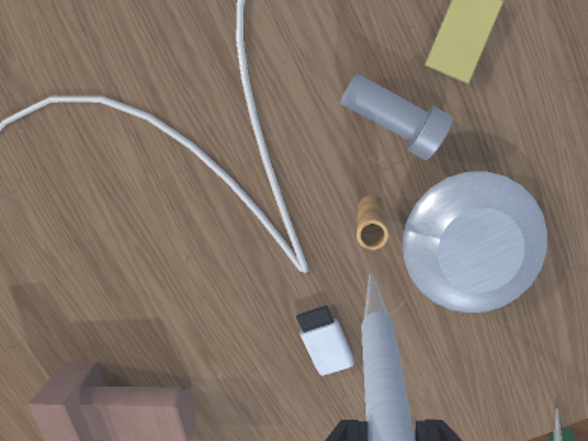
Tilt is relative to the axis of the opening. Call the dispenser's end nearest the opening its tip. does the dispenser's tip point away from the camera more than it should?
yes
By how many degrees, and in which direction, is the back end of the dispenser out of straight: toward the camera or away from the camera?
2°, toward the camera
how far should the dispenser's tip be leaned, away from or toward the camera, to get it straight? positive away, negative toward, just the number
-2°
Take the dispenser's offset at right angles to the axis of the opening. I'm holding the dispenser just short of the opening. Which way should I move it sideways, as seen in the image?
Right.
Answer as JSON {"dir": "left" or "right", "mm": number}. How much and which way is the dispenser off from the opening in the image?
{"dir": "left", "mm": 1}
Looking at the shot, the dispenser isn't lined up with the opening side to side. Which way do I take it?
Right
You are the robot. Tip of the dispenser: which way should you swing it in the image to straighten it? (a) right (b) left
a
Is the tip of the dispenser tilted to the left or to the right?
The tip is tilted to the left.
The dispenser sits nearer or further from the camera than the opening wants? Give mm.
Further, 16 mm.
